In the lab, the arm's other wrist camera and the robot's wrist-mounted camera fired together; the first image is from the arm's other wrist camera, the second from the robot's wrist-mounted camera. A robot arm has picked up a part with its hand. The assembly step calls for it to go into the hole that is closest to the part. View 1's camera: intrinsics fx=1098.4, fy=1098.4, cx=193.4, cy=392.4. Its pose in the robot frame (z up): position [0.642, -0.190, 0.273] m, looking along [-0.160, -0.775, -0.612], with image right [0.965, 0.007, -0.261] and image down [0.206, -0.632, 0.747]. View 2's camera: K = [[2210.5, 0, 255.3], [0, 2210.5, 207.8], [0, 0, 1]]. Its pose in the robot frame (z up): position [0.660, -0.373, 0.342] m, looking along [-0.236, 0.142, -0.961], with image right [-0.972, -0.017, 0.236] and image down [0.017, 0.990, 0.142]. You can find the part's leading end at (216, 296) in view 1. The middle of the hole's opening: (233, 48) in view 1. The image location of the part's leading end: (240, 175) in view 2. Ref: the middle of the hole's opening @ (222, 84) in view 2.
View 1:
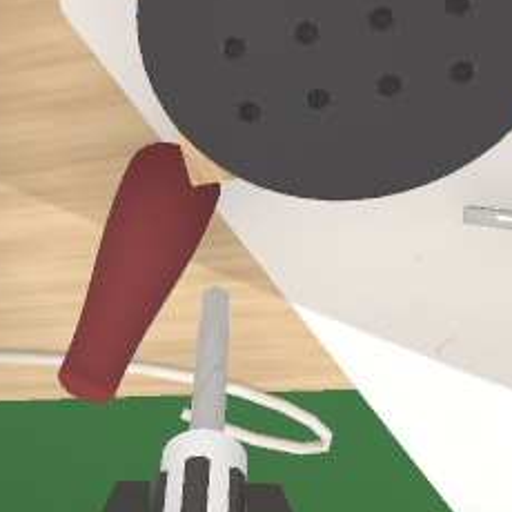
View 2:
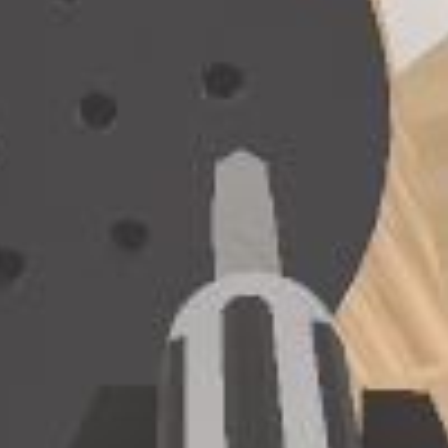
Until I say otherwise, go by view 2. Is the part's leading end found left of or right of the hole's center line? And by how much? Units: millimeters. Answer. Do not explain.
right, 2 mm
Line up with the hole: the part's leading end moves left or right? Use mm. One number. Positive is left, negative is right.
2
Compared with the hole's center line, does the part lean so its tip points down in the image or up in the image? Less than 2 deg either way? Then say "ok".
up
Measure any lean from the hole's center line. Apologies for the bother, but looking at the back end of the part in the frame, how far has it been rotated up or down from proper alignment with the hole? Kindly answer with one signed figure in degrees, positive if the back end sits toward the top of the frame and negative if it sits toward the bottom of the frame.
-7°
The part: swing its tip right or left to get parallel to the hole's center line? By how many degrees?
right, 1 deg
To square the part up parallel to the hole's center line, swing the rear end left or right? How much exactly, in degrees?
left, 1 deg
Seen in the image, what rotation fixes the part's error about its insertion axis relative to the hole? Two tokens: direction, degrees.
anticlockwise 14
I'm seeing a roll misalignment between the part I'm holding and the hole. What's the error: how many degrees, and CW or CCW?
14° CW
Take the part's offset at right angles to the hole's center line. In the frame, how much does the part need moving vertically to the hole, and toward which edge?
3 mm, toward the bottom edge
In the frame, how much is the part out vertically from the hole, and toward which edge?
3 mm, toward the top edge
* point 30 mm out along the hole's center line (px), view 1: (231, 117)
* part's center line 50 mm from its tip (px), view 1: (203, 476)
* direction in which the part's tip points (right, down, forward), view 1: [0.06, -0.64, 0.76]
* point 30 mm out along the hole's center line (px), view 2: (222, 118)
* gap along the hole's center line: 87 mm
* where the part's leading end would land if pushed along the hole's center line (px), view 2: (236, 61)
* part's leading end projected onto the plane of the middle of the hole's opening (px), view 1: (225, 60)
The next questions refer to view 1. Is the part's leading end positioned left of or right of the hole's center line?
left
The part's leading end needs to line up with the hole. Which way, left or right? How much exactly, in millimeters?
right, 2 mm
